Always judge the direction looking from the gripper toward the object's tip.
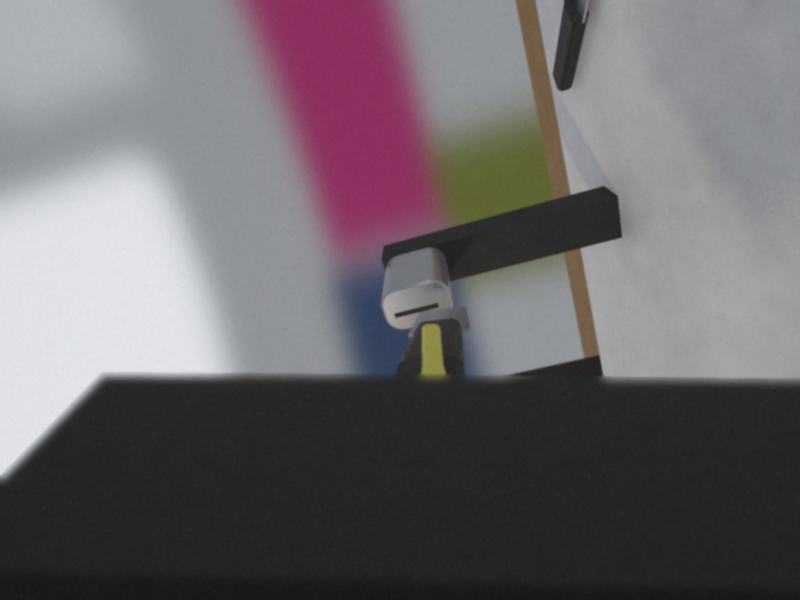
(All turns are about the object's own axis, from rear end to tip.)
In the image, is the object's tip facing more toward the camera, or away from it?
Away
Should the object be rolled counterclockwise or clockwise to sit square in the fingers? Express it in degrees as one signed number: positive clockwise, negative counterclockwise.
9
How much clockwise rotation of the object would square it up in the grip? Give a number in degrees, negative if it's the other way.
9
